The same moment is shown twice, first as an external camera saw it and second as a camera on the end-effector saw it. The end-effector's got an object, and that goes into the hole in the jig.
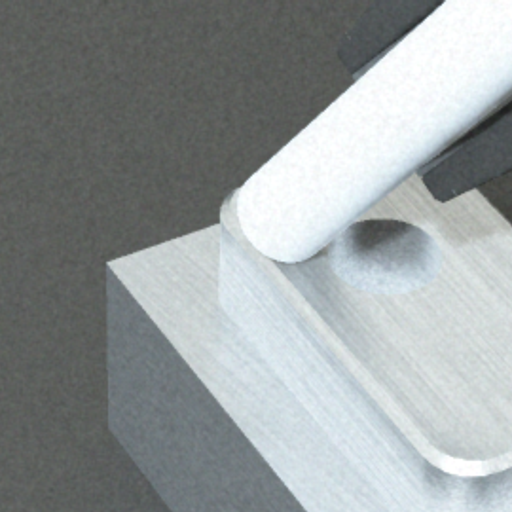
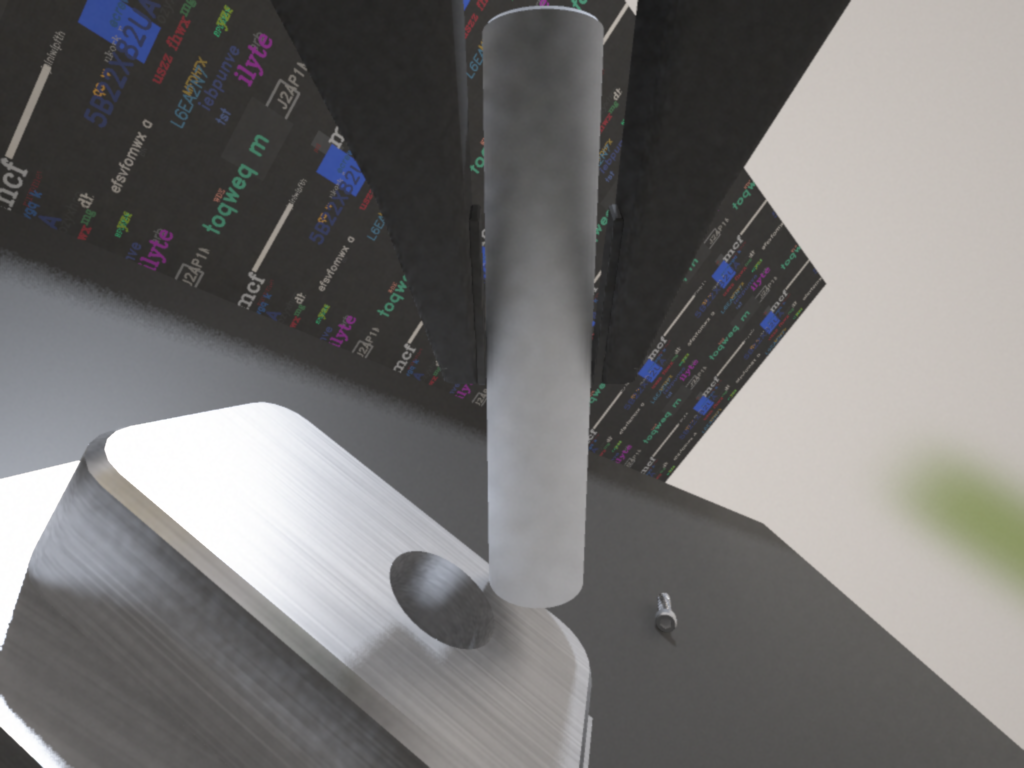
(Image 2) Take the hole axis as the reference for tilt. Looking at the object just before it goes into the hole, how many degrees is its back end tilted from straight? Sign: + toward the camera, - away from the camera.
+13.6°

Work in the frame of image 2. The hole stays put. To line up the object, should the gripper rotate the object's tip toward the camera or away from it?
Rotate the tip 13.6° toward the camera.

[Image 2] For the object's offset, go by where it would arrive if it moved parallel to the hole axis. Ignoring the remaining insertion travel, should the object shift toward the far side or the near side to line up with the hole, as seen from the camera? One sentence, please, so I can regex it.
It should shift toward the near side.

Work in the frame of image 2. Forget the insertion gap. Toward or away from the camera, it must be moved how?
Toward the camera
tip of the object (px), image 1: [282, 215]
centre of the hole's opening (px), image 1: [385, 256]
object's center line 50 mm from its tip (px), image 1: [401, 114]
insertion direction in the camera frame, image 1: [-0.05, 0.69, 0.72]
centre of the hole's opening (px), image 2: [443, 596]
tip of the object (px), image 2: [535, 577]
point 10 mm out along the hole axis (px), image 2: [473, 556]
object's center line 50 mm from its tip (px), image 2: [538, 343]
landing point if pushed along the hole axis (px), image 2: [518, 600]
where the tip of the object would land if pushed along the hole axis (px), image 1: [281, 241]

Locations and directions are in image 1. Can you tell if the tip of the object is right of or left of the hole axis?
left

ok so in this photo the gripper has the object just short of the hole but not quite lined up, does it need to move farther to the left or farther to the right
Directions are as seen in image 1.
farther to the right
